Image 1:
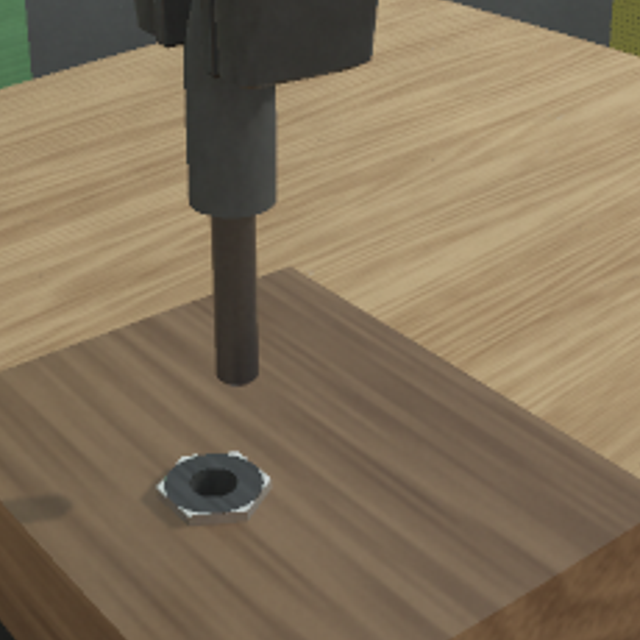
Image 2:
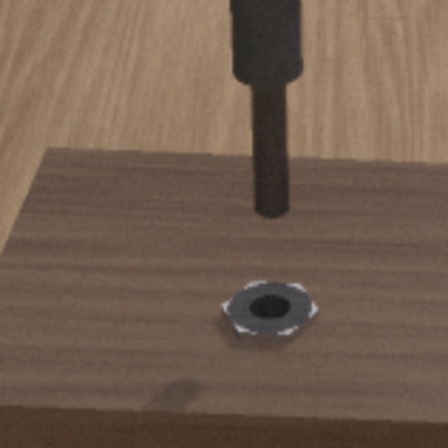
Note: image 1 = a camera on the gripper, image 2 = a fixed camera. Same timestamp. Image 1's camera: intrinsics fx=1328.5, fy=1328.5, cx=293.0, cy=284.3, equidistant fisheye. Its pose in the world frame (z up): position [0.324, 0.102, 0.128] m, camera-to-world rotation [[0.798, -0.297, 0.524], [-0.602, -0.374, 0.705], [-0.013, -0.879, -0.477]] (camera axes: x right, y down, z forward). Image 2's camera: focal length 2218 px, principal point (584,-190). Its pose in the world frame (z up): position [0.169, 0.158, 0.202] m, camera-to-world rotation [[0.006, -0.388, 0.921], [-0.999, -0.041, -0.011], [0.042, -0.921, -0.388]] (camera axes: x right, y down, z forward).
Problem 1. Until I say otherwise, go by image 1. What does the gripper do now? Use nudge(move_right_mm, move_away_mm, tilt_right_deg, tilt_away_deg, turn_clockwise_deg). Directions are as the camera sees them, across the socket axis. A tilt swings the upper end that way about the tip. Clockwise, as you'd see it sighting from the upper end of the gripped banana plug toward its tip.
nudge(-2.7, -1.8, -1, -2, 0)
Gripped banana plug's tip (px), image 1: (237,378)
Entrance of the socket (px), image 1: (213,483)
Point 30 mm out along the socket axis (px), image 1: (198,197)
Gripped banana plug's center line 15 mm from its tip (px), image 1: (233,231)
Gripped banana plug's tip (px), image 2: (272,212)
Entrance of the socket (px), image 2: (269,307)
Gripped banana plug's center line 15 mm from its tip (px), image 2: (268,95)
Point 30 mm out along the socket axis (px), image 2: (266,76)
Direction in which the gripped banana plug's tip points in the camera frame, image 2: [-0.02, 0.93, 0.37]
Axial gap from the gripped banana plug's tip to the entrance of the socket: 10.6 mm
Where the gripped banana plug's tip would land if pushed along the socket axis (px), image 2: (273,290)
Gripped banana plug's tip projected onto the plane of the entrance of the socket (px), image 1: (241,470)
